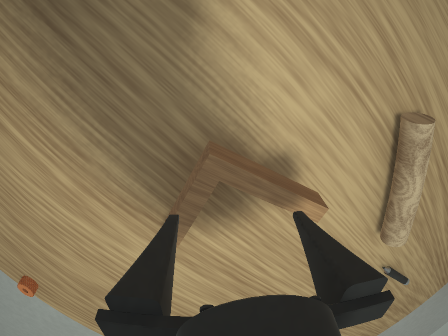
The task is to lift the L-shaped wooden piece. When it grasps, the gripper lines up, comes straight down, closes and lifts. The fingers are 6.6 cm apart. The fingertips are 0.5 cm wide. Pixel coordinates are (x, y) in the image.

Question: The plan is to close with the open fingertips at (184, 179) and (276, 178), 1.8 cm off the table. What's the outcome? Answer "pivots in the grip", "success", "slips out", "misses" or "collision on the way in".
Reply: collision on the way in
